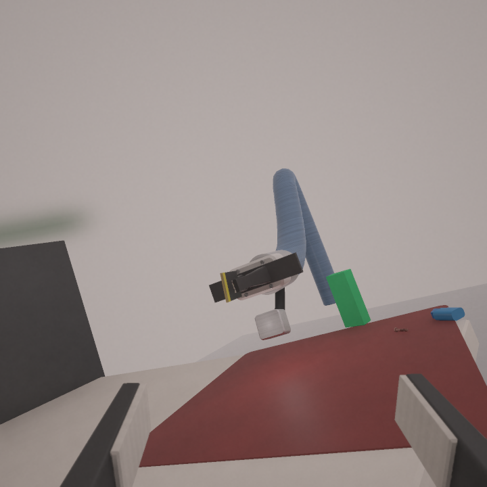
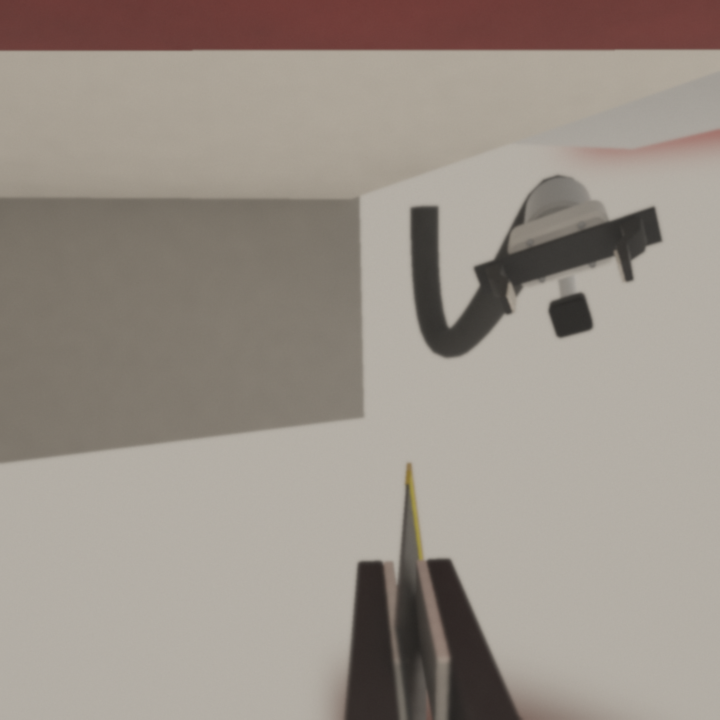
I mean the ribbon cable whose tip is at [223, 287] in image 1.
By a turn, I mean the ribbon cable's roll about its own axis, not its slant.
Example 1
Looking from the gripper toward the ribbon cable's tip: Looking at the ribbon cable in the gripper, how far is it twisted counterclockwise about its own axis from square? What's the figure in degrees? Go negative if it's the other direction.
7
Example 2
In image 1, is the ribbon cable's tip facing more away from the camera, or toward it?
Toward
